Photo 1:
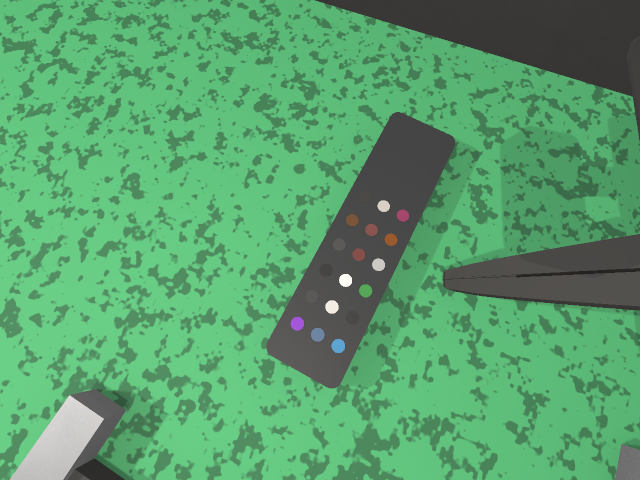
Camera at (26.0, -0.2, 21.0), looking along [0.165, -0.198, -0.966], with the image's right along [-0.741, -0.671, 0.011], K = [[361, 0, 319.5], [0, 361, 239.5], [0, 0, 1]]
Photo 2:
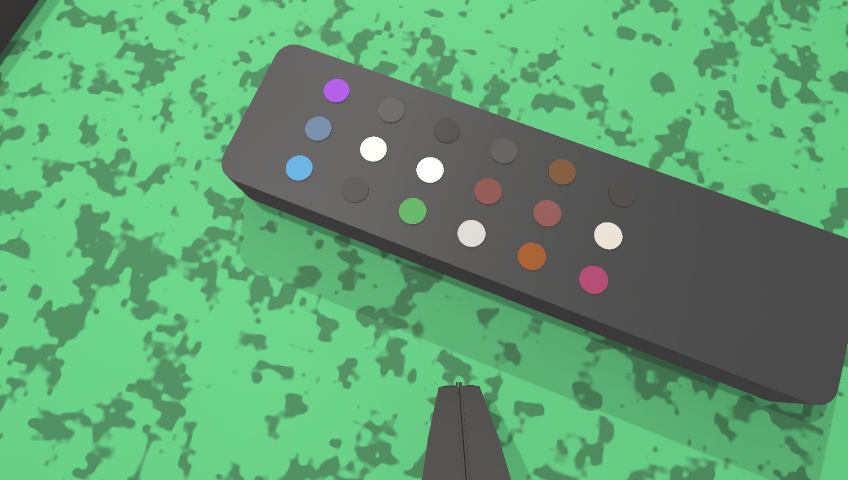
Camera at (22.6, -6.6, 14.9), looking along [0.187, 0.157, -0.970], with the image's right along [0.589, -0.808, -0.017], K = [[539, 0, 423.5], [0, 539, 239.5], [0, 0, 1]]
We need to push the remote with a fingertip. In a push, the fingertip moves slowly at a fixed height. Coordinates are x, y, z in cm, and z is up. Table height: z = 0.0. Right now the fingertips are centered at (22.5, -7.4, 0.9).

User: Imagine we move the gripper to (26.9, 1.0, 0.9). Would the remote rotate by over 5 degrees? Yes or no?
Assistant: Yes
